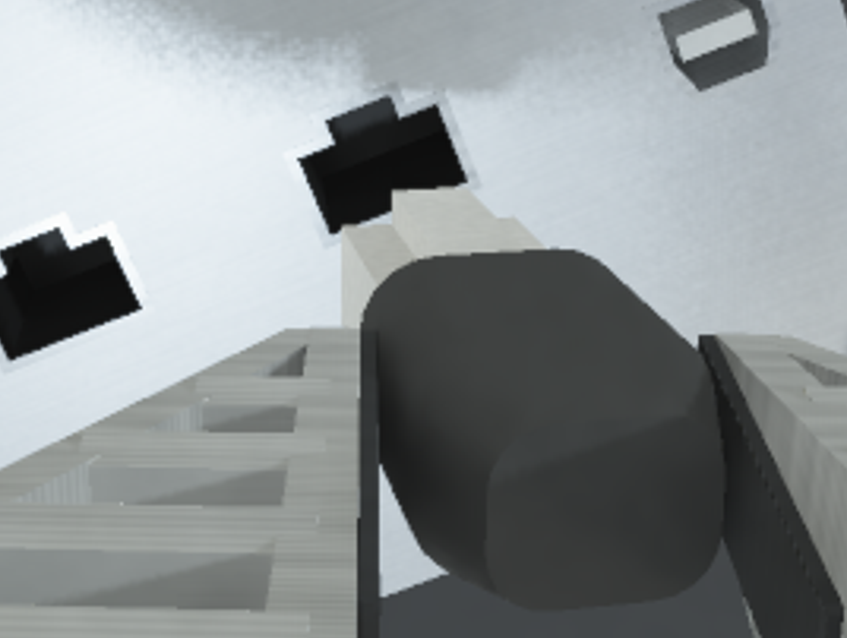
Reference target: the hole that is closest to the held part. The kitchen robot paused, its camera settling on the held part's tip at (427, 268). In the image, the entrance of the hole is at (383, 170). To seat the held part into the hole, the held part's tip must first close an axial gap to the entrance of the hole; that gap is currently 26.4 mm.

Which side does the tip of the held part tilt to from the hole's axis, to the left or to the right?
Left
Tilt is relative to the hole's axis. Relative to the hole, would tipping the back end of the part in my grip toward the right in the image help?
No
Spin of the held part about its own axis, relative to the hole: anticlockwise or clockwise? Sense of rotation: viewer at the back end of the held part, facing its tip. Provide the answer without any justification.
Clockwise
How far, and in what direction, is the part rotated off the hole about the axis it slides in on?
22 degrees clockwise
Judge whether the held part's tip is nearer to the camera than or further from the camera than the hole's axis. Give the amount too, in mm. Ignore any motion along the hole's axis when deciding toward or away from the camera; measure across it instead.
Nearer, 1.9 mm
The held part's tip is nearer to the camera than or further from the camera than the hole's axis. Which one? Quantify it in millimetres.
Nearer, 1.9 mm
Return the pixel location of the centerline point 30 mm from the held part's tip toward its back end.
(581, 479)
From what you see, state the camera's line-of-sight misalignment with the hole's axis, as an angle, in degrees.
19 deg
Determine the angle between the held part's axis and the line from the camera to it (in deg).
24 deg
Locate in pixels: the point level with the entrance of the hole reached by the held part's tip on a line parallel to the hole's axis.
(391, 145)
